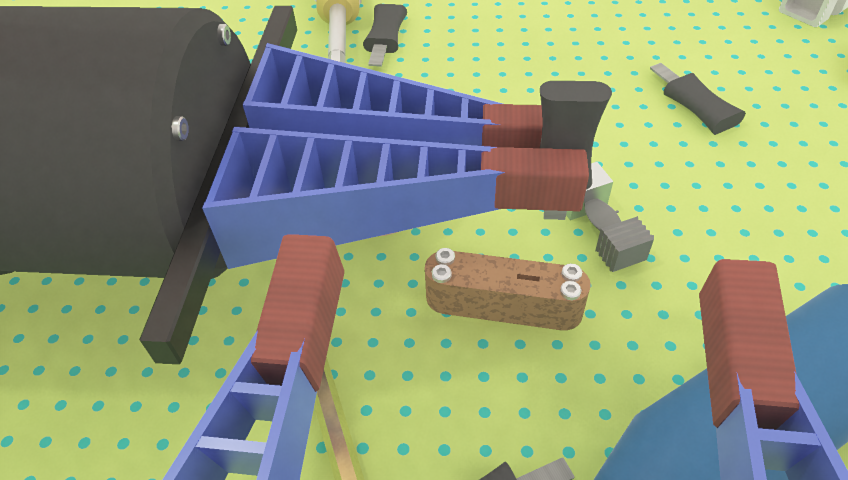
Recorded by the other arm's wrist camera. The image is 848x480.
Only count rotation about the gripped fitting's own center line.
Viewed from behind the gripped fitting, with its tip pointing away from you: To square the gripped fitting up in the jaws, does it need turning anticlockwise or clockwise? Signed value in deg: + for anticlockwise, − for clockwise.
0

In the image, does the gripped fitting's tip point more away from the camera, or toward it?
away
